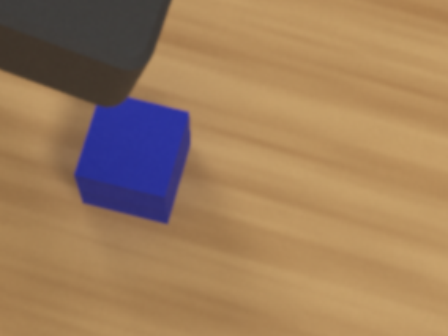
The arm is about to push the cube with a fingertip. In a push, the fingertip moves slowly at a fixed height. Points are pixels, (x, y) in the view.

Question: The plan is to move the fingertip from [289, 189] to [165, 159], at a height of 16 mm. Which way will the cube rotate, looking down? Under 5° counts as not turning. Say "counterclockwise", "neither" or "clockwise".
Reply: neither
